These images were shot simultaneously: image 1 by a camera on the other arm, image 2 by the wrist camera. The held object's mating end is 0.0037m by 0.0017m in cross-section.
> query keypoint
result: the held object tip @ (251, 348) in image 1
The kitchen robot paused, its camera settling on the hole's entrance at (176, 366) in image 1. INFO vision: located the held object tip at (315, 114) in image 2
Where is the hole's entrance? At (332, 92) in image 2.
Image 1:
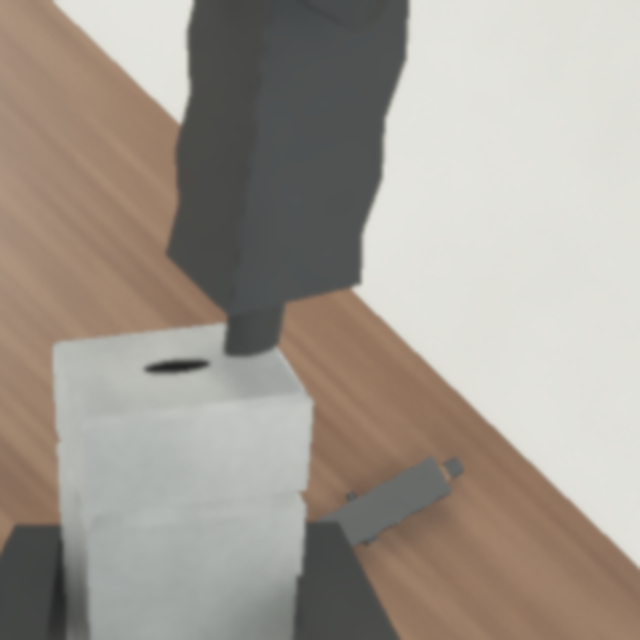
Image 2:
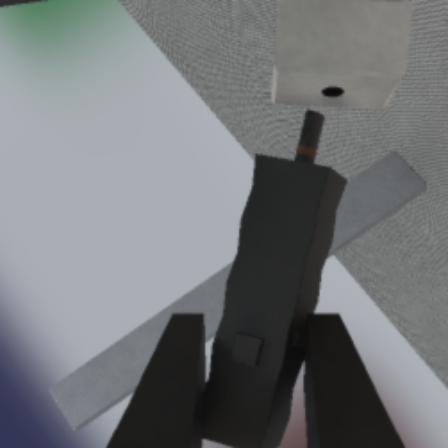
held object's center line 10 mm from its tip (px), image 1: (275, 181)
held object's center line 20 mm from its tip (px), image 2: (266, 323)
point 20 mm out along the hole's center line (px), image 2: (311, 316)
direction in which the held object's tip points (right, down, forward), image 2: [0.21, -0.96, -0.15]
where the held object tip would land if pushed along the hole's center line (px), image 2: (316, 101)
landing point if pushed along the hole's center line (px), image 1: (250, 367)
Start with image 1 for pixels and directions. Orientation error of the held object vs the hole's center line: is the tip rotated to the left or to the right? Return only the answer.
left
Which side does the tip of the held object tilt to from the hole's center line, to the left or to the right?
left
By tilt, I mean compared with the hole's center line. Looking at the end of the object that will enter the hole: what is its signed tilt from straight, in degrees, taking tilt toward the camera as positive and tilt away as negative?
-7°
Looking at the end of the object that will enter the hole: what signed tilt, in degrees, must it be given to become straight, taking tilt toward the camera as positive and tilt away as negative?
7°
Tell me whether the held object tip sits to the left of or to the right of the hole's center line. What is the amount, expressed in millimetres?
4.2 mm right
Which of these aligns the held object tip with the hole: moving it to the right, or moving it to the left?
left
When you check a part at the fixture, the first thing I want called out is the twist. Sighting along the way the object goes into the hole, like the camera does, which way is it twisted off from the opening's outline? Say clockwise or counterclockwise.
counterclockwise
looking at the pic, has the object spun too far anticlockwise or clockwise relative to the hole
anticlockwise
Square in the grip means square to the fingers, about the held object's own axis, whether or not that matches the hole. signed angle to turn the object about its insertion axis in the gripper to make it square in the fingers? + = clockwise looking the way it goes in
+16°
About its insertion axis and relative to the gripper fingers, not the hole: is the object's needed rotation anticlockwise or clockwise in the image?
clockwise
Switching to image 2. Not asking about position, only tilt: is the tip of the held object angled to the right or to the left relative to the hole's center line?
right
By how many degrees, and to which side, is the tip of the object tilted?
8° to the right
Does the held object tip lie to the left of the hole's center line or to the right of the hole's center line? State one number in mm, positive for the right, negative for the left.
-1.4
